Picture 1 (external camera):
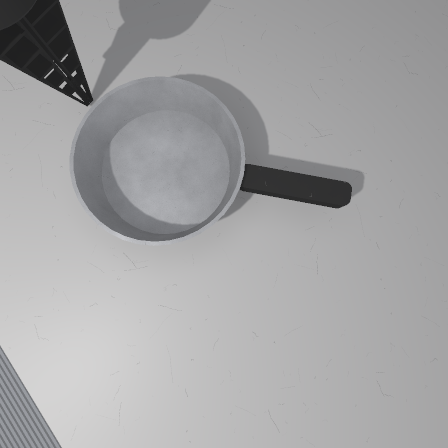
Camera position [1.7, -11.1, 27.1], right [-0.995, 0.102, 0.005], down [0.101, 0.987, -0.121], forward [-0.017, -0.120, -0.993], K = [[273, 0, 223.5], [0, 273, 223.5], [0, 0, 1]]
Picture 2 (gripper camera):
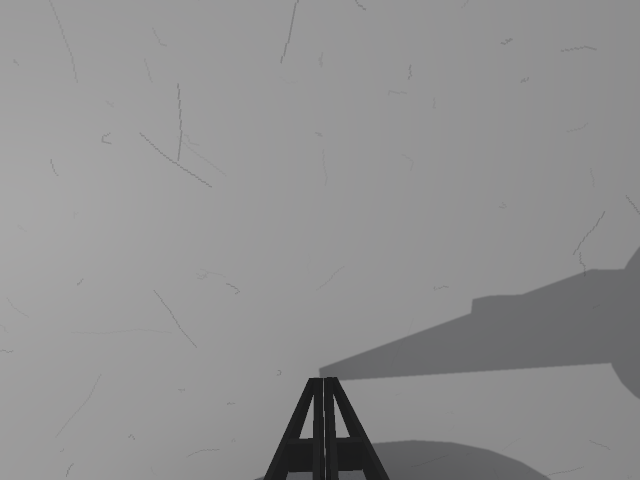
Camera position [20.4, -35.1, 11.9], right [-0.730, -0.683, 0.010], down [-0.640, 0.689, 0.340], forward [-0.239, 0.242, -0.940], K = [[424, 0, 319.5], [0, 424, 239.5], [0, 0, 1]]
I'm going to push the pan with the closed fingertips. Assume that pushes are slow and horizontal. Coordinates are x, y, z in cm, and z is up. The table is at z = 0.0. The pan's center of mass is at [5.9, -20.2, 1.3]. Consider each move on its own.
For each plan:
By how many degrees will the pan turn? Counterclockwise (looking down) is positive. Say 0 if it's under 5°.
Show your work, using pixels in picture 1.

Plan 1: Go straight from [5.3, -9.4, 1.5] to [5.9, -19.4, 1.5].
Center of mass: [170, 168]
Path: [185, 279] to [170, 175]
Looking along the push, its line passes 0.1 cm left of the center of mass.
That leaves almost no lever to turn it.
Answer: 0

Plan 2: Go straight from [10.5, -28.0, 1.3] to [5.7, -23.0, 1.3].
Center of mass: [170, 168]
Path: [118, 97] to [170, 140]
Looking along the push, its line passes 2.1 cm left of the center of mass.
Pushing on the left turns it clockwise.
Answer: -7

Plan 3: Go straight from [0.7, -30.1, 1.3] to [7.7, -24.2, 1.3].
Center of mass: [170, 168]
Path: [213, 70] to [149, 131]
Looking along the push, its line passes 4.3 cm right of the center of mass.
Pushing on the right turns it counterclockwise.
Answer: 27
